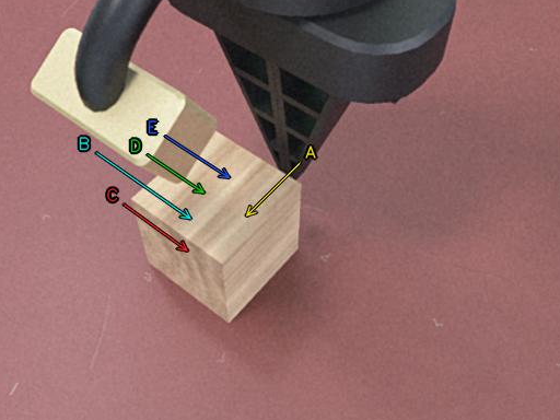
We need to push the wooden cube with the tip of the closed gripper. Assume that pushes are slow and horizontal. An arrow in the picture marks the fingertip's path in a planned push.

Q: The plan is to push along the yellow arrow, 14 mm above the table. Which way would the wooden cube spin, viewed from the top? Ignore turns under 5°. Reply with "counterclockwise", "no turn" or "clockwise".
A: no turn
